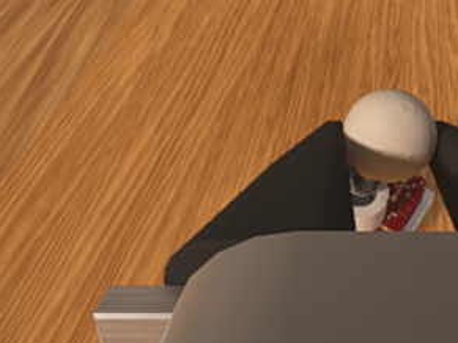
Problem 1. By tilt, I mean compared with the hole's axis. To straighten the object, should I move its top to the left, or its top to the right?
Top to the left

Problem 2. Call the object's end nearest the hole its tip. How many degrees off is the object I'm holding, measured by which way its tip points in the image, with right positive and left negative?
-15°

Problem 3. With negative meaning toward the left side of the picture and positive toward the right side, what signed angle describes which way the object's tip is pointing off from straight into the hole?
-15°
